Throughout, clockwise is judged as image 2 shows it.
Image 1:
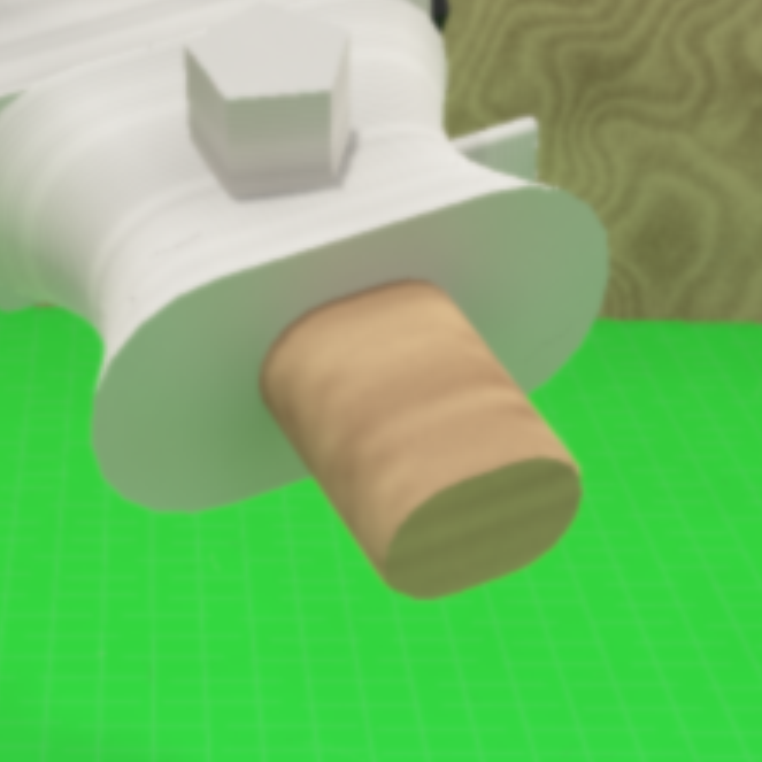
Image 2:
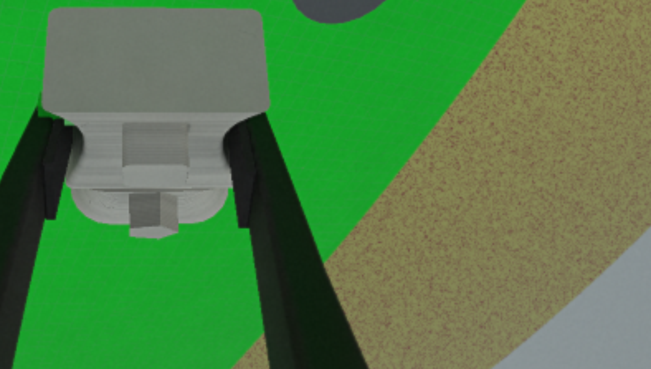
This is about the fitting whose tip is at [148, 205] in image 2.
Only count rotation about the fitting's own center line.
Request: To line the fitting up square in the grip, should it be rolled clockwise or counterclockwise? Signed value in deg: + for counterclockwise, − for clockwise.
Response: -3
